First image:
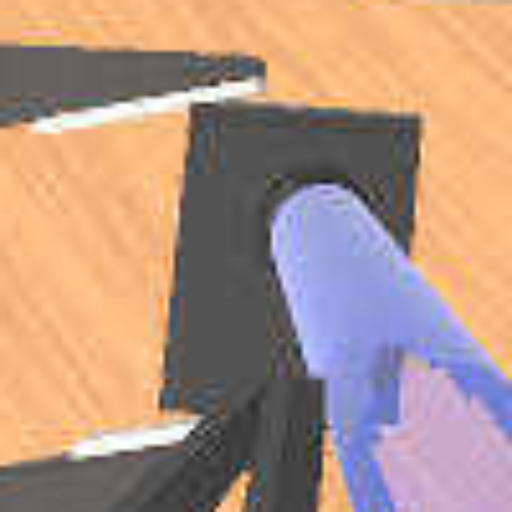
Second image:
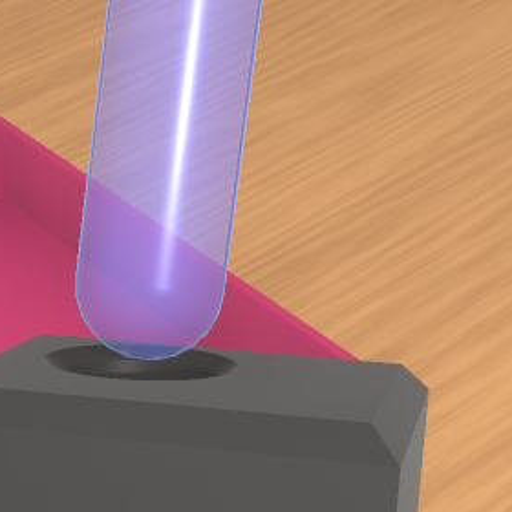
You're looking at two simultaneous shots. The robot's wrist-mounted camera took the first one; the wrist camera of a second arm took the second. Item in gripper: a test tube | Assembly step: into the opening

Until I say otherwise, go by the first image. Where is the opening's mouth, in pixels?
(320, 228)

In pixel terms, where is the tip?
(318, 229)

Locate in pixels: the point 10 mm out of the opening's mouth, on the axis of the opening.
(315, 236)

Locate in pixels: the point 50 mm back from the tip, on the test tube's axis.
(360, 307)

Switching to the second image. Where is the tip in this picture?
(140, 358)

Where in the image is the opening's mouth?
(140, 361)

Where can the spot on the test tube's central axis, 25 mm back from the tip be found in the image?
(177, 61)

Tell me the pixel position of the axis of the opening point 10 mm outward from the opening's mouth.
(145, 244)

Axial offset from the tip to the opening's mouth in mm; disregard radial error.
0.3 mm

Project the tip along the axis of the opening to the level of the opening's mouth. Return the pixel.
(140, 361)

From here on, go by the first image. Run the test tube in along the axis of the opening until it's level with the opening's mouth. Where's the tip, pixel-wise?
(318, 228)

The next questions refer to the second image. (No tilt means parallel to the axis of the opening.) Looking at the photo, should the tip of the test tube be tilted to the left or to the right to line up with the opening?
To the right.

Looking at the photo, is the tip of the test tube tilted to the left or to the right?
To the left.

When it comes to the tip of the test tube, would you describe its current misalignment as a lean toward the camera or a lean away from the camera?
Toward

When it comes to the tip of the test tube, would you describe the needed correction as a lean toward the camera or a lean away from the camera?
Away

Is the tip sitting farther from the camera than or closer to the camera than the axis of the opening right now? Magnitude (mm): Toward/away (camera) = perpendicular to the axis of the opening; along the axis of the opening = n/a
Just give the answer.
closer, 0.2 mm

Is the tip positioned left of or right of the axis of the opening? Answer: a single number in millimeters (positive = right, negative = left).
0.0
